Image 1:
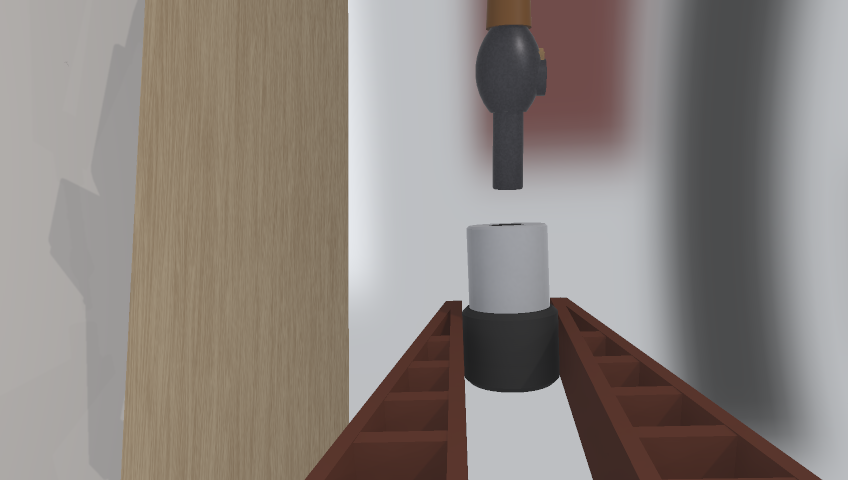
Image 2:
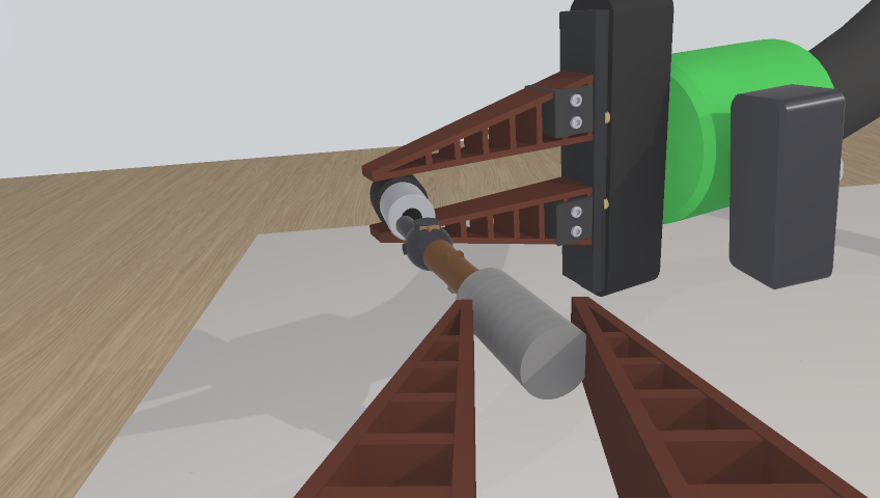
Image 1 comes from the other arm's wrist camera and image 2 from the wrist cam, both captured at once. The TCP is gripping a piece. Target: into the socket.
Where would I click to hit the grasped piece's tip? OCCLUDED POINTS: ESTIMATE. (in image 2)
(404, 224)

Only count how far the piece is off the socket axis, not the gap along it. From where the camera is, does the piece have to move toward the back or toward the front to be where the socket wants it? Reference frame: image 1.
front

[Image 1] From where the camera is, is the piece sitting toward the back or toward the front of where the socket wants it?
back

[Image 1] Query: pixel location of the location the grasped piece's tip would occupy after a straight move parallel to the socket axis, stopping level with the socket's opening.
(508, 223)

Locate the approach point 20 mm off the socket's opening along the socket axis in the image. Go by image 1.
(503, 120)

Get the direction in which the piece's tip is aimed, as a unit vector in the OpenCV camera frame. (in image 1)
[0.02, 0.98, 0.18]

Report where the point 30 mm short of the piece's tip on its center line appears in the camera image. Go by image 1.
(508, 30)

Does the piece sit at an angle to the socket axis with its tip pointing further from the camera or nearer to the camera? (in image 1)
Further

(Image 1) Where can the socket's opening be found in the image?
(506, 224)

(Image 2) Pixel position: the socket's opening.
(411, 218)

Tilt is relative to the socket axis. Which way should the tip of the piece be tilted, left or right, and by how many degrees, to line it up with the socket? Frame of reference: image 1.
Right, 2 degrees

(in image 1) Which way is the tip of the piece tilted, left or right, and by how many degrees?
Left, 2 degrees

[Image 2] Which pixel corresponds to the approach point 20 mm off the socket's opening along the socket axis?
(425, 239)

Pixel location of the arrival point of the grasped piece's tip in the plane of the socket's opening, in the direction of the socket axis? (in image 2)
(400, 217)

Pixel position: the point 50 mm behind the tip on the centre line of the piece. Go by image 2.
(467, 281)

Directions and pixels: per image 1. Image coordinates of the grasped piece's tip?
(507, 188)

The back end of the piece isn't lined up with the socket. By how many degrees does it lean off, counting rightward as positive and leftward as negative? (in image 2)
+6°

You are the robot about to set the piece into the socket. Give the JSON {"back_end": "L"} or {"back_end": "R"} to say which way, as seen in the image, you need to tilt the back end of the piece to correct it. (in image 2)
{"back_end": "L"}
